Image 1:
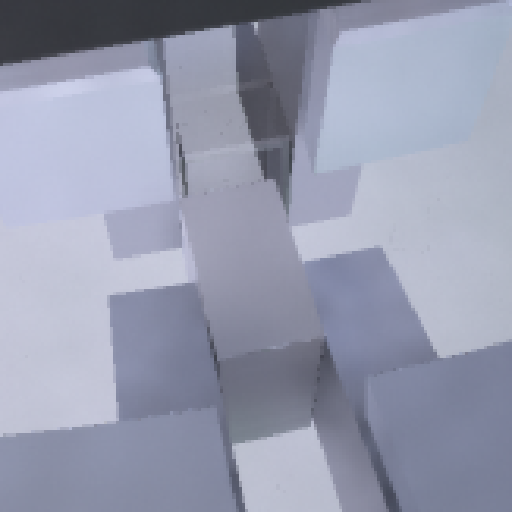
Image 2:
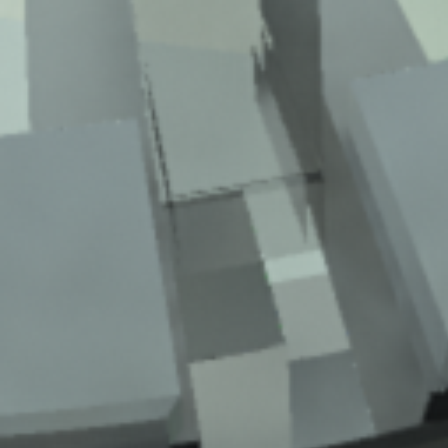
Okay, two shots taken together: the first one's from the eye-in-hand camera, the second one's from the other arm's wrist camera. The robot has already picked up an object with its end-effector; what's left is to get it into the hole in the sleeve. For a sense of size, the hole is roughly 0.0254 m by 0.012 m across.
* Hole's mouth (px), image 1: [236, 216]
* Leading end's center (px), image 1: [229, 246]
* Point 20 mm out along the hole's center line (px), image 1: [269, 346]
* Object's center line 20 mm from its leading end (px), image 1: [267, 390]
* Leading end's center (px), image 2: [211, 270]
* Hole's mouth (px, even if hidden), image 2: [222, 176]
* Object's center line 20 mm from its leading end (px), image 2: [223, 383]
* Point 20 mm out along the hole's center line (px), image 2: [231, 303]
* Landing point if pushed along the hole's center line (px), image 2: [206, 213]
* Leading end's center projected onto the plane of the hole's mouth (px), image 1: [216, 194]
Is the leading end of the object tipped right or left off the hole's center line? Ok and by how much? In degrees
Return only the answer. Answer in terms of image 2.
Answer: Left, 1°
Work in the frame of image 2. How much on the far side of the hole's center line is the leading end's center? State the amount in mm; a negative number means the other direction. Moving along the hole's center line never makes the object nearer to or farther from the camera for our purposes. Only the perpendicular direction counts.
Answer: -5.7
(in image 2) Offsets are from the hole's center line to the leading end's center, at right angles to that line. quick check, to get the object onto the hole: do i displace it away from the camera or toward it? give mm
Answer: away from the camera, 5.7 mm
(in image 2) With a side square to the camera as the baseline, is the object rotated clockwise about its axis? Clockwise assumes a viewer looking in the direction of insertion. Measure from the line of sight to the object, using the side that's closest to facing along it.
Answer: Yes
